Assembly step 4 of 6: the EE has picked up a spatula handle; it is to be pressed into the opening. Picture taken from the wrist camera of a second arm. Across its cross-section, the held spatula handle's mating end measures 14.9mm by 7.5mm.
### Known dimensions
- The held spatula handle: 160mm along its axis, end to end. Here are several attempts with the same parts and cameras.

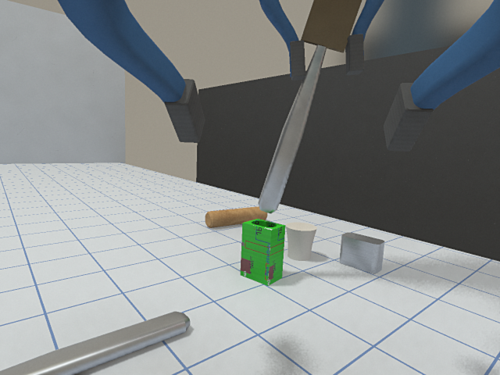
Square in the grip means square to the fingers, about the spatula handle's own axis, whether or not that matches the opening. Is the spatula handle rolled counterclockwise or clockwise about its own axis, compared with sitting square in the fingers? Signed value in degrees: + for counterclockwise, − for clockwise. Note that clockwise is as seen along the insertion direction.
-4
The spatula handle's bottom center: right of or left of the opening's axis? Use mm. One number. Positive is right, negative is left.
0.8
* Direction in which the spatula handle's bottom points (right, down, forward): [-0.31, 0.94, 0.15]

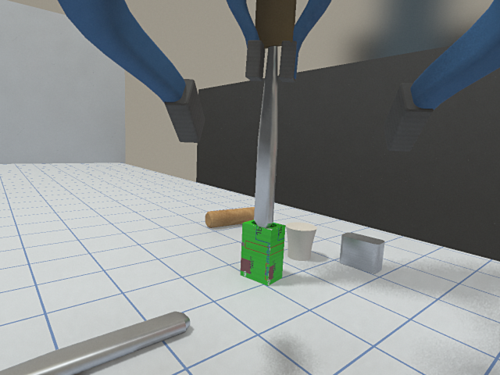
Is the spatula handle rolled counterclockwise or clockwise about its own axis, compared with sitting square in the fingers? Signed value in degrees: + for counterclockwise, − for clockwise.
-26
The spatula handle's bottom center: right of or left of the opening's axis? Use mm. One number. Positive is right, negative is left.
-0.5
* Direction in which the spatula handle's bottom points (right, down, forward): [-0.05, 0.99, 0.14]

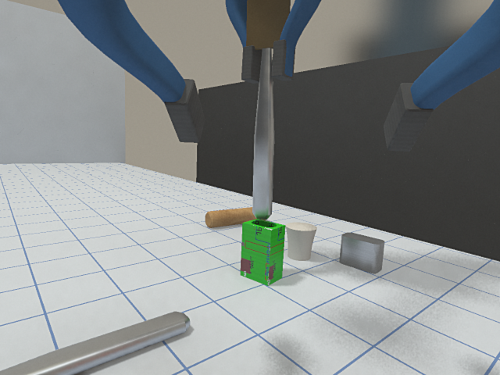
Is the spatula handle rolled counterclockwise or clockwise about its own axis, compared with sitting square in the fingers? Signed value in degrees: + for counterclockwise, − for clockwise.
16
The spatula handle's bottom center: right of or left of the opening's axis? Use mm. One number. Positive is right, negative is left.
-1.7
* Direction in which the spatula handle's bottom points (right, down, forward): [-0.02, 0.99, 0.16]

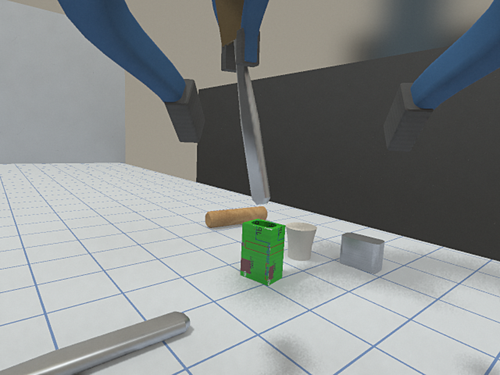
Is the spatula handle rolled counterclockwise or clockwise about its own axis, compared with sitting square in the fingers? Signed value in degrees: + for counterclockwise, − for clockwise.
24
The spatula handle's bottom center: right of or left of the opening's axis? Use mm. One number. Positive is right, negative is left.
-2.2
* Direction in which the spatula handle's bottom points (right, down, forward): [0.15, 0.99, -0.01]

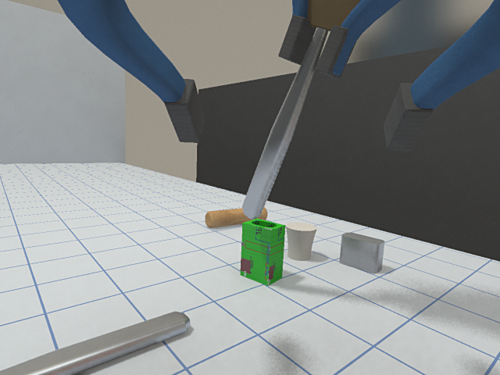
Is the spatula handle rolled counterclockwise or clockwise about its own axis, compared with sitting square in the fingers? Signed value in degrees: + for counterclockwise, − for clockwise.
0
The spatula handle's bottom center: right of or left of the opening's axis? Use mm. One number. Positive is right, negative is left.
-10.5
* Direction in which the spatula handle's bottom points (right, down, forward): [-0.33, 0.87, 0.36]
